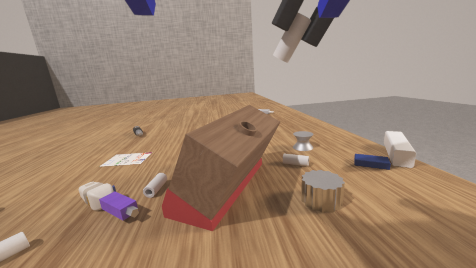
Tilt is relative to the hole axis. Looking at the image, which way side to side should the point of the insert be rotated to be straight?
Right
